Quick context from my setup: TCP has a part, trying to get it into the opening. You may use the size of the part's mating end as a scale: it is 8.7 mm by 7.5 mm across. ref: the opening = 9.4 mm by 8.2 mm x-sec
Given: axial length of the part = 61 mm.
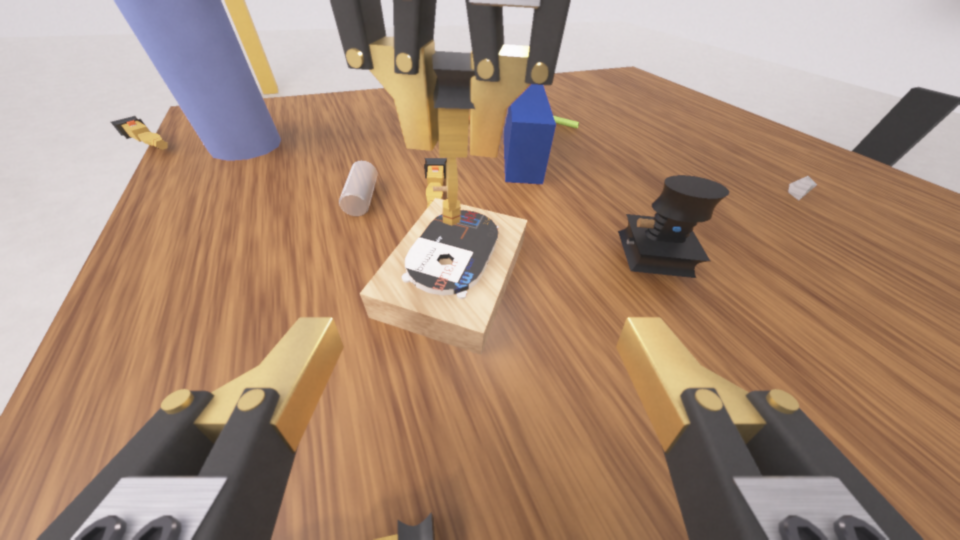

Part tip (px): (451, 219)
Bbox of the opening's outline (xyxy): [436, 253, 454, 265]
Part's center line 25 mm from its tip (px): (452, 168)
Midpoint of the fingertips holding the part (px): (454, 145)
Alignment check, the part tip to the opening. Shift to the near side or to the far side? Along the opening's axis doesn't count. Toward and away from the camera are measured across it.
Far side
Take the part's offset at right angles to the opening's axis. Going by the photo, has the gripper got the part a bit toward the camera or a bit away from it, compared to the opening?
A bit toward the camera, 1.6 mm.
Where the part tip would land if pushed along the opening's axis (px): (452, 261)
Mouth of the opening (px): (445, 259)
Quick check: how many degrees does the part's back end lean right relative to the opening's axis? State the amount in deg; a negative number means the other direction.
1.7
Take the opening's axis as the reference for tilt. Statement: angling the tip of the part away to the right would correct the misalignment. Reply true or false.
true
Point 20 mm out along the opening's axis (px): (444, 228)
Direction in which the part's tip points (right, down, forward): [-0.08, 0.67, 0.74]
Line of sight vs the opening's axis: 45.2°
